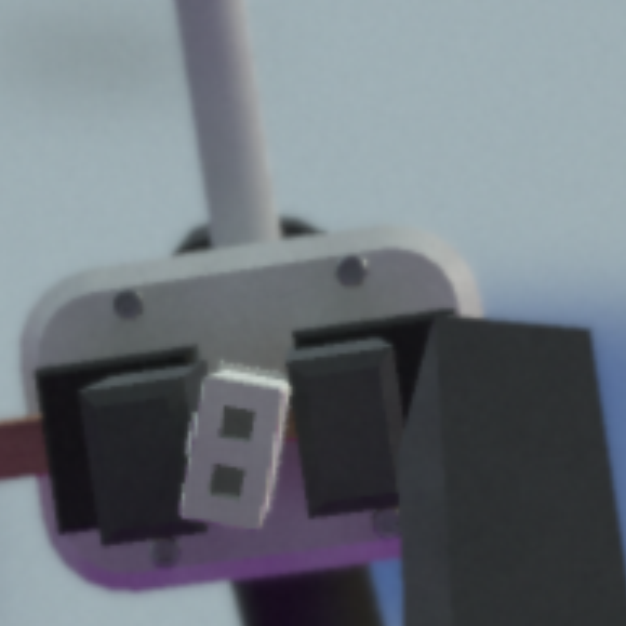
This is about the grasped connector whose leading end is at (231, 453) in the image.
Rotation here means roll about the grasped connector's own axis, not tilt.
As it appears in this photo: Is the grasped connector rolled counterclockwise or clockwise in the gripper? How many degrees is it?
18 deg clockwise
